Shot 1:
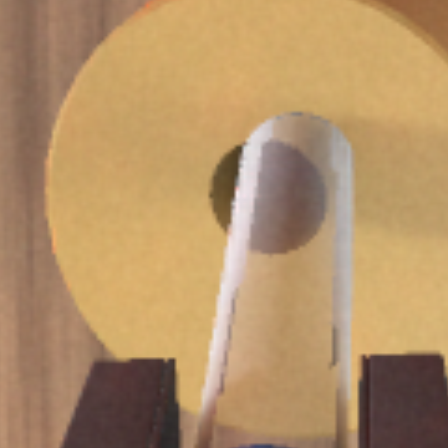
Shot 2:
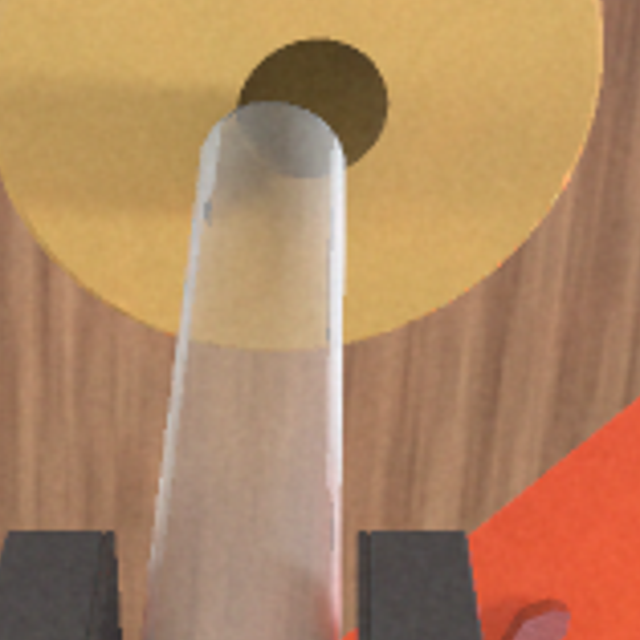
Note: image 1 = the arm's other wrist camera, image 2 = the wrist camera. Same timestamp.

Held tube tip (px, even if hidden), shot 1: [298, 164]
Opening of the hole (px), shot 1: [268, 197]
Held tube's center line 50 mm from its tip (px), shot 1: [280, 360]
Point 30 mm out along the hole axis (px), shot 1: [194, 295]
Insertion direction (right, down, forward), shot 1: [0.17, -0.39, 0.91]
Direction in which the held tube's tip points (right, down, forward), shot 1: [-0.02, -0.42, 0.91]
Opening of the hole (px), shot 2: [312, 109]
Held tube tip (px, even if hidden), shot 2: [272, 163]
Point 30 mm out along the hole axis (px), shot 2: [384, 291]
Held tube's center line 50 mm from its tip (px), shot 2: [250, 491]
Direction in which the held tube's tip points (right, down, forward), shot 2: [0.00, -0.52, 0.85]
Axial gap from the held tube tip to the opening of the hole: 1.1 mm
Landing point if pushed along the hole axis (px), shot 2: [270, 157]
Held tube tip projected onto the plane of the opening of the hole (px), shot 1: [300, 161]

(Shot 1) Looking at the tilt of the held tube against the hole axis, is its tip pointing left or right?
Left

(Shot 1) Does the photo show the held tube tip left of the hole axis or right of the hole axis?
Right

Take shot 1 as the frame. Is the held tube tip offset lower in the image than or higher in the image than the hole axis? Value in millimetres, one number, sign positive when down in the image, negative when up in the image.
-3.9

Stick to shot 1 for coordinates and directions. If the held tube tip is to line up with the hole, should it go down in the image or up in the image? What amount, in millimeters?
Down, 3.9 mm

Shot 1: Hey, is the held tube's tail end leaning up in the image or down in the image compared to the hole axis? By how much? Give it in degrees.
Down, 2°

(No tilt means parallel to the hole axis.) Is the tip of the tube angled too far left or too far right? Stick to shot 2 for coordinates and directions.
Too far right

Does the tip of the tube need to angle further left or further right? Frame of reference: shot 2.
Further left
